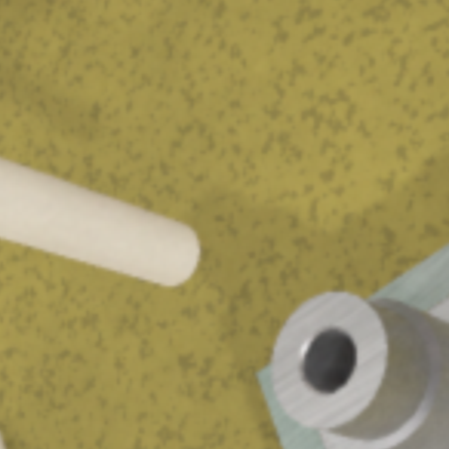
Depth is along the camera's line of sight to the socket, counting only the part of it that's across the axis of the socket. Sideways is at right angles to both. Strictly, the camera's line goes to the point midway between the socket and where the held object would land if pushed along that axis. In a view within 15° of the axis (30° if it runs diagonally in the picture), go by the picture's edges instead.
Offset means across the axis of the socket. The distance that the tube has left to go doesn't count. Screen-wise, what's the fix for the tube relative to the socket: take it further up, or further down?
Take it further down on the screen.
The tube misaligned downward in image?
No
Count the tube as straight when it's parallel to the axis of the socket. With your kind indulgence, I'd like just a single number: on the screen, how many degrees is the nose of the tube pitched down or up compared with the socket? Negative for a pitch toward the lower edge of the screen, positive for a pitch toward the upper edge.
+2°
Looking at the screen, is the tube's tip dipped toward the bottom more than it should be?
No
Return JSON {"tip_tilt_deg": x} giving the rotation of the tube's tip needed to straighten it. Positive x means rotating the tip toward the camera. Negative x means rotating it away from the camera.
{"tip_tilt_deg": 5}
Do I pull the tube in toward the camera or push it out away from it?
Push it out away from the camera, 2.1 mm.
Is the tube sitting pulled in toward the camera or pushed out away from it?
Pulled in toward the camera, 2.1 mm.
